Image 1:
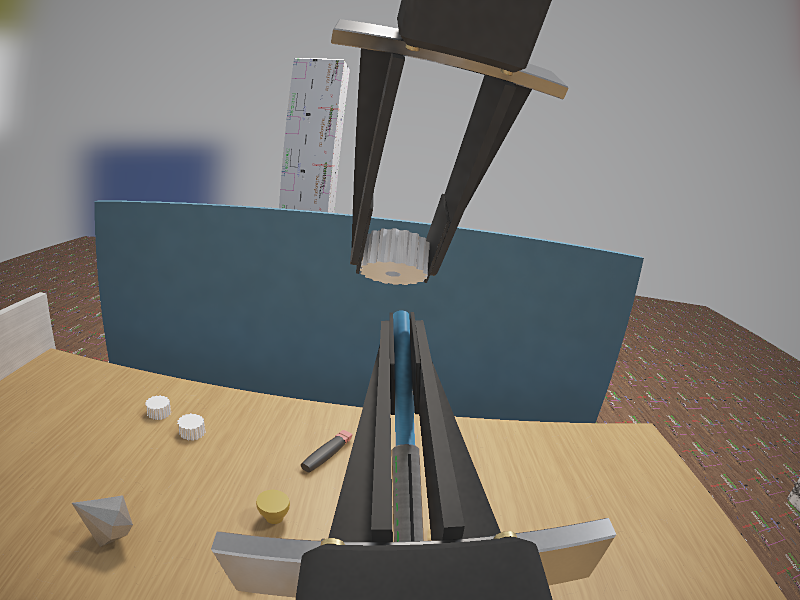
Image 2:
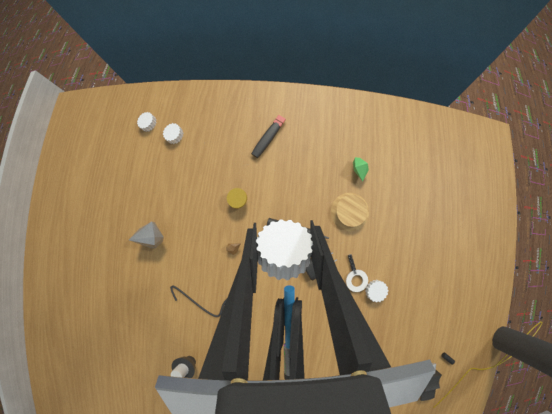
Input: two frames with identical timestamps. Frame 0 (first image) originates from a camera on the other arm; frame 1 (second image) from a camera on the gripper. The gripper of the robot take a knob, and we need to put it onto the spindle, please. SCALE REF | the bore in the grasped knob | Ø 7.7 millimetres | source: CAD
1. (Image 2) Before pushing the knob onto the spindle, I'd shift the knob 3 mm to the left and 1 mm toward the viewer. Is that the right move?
Not yet. That move goes the wrong way. Swing the knob's back end 2.5 degrees to the left and 25.7 degrees away from the viewer, pivoting on its leading end. Move the knob 3 mm to the right and 1 mm toward the viewer. Then guide it straight on.
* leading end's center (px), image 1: (393, 274)
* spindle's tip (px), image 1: (400, 315)
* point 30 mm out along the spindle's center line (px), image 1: (399, 268)
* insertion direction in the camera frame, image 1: [0.03, 0.76, -0.65]
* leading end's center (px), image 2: (284, 256)
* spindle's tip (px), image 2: (289, 288)
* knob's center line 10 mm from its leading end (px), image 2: (284, 248)
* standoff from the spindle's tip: 27 mm
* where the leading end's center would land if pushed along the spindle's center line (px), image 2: (284, 288)
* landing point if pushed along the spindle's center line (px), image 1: (393, 315)
